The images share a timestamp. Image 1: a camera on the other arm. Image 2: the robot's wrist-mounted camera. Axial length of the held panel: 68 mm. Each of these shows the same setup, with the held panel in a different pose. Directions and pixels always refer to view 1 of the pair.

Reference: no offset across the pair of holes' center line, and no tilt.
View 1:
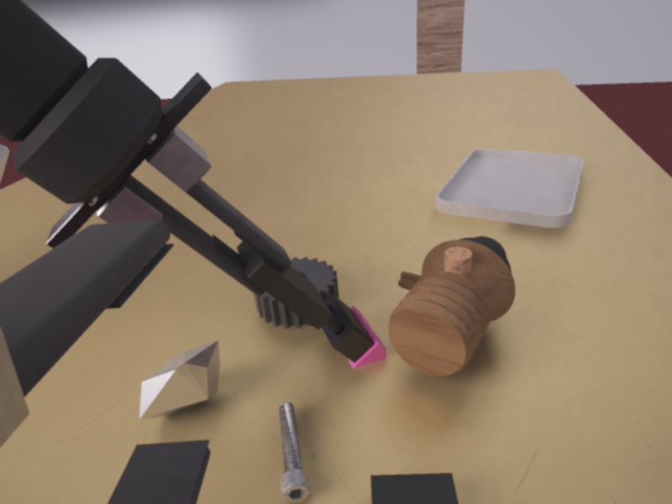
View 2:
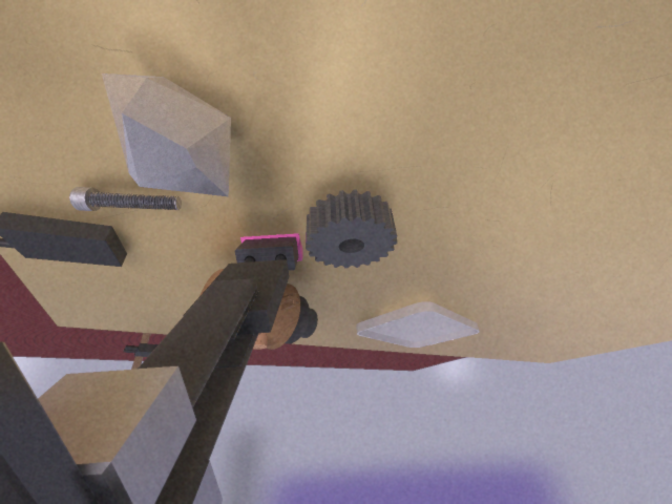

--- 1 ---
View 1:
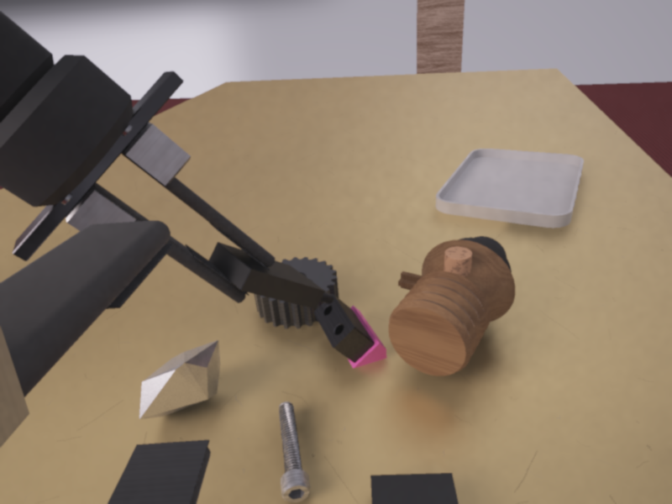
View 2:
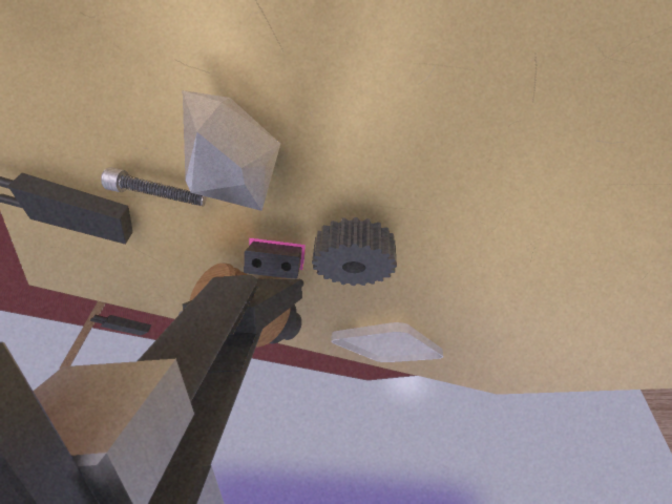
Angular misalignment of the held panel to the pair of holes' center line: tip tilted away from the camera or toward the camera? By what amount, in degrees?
away, 14 degrees
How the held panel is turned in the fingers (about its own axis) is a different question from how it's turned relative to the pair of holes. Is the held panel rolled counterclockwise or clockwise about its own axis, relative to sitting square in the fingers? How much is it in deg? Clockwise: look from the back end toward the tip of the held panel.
counterclockwise, 2 degrees
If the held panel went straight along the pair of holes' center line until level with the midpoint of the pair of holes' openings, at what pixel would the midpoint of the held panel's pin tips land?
[333, 301]
